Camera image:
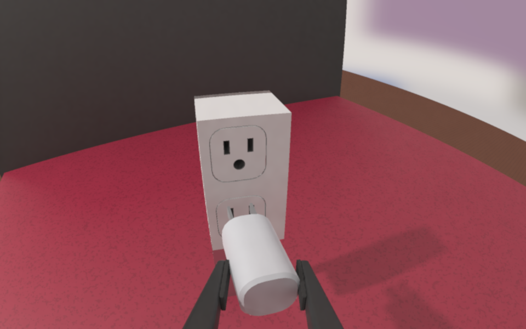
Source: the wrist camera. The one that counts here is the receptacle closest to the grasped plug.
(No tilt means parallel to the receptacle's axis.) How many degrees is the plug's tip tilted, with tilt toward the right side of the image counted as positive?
-2°

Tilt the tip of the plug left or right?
Right

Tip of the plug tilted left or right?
Left

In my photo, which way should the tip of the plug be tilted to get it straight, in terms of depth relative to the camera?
Toward the camera

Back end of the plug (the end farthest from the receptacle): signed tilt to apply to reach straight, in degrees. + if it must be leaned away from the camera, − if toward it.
3°

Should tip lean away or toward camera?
toward

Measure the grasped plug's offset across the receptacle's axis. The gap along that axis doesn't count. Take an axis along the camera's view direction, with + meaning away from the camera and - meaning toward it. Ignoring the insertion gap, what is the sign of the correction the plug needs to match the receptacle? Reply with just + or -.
+

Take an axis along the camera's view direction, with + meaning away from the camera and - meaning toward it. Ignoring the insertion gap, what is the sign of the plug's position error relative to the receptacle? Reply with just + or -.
-
